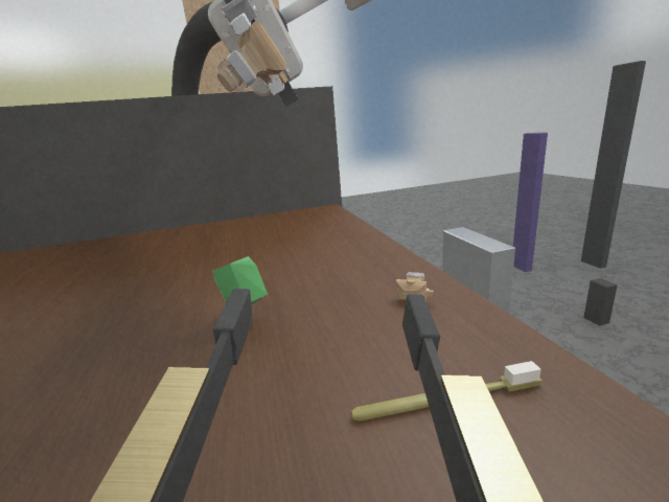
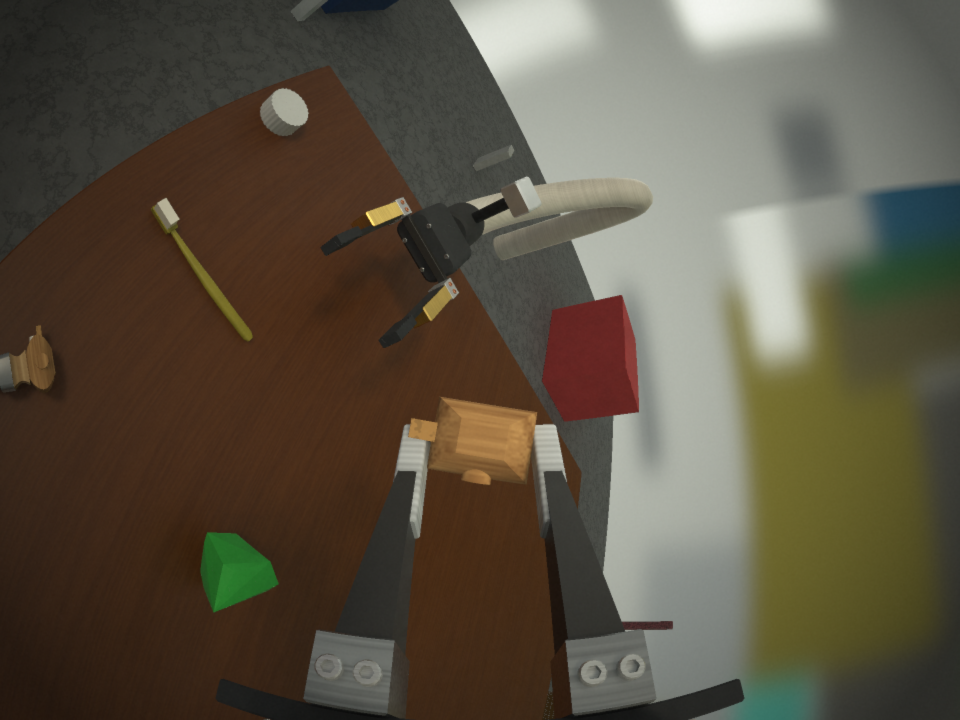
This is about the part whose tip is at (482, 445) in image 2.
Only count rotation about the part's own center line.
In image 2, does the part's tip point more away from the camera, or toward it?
Away
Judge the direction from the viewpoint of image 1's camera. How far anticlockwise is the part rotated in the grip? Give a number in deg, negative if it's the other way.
+9
